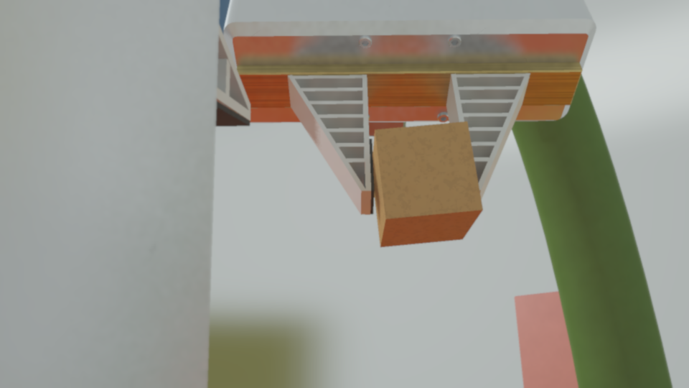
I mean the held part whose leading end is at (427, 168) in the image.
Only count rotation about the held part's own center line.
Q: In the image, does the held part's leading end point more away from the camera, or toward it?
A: Toward
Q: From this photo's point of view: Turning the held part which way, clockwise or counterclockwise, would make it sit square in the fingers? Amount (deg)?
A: Clockwise, 5 deg
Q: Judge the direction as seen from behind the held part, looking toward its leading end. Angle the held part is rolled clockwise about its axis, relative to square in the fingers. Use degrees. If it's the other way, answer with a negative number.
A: 5
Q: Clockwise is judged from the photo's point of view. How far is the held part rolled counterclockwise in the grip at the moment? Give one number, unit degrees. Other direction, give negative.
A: 5
